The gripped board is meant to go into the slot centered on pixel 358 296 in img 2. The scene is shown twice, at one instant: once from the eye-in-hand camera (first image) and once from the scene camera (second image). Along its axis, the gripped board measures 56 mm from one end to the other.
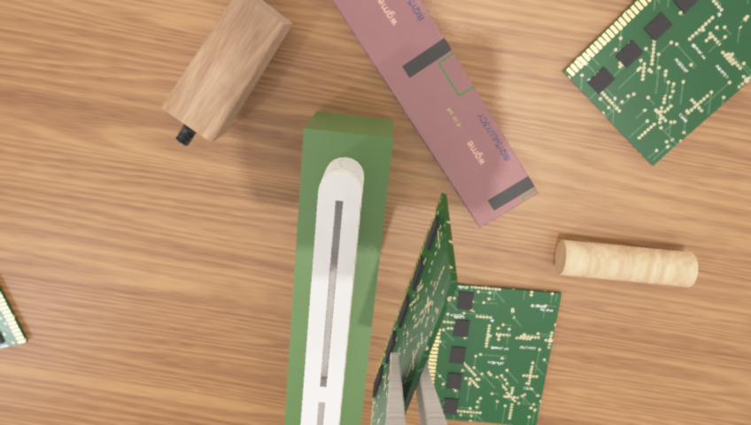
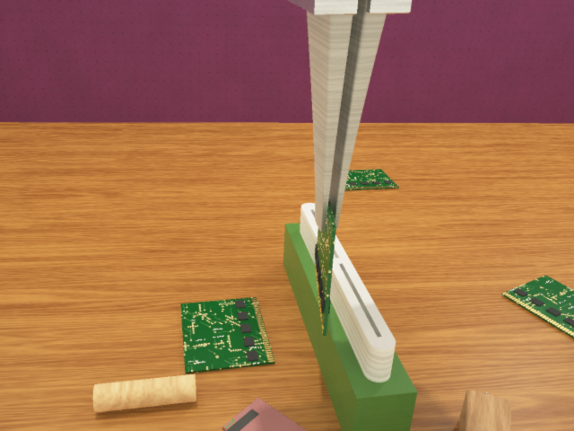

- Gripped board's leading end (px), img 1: [408, 289]
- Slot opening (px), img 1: [330, 298]
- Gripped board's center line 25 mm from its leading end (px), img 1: [407, 332]
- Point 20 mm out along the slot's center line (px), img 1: [324, 327]
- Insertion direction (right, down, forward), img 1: [0.03, -0.32, 0.95]
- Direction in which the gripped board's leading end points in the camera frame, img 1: [0.06, -0.39, 0.92]
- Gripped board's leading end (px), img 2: [319, 297]
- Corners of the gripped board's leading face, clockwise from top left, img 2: [314, 268], [317, 268], [326, 334], [322, 334]
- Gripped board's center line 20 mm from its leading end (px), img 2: [322, 264]
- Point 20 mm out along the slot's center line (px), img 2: [361, 266]
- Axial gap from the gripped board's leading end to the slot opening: 8.8 mm
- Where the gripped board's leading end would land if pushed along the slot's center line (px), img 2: [318, 311]
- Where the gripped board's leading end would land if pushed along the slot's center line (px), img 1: [408, 278]
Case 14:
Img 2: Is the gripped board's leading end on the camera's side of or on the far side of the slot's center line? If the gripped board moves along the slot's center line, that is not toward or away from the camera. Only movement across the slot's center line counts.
Camera's side
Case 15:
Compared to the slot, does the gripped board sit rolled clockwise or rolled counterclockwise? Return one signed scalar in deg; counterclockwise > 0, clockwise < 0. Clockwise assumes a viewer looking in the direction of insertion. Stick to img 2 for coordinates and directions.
-10.8
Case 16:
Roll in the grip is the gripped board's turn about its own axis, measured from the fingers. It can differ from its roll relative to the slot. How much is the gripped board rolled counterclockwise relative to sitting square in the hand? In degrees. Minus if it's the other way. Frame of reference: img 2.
-16.5
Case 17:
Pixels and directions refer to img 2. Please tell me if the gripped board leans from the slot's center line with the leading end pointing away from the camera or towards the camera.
Towards
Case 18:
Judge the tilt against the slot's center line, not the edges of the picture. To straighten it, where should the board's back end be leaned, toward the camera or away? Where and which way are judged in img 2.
It should be leaned toward the camera.
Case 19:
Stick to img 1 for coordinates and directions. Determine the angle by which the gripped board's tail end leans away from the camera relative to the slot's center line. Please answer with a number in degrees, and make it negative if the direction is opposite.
4.6
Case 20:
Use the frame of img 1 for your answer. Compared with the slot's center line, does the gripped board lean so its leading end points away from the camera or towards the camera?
Towards
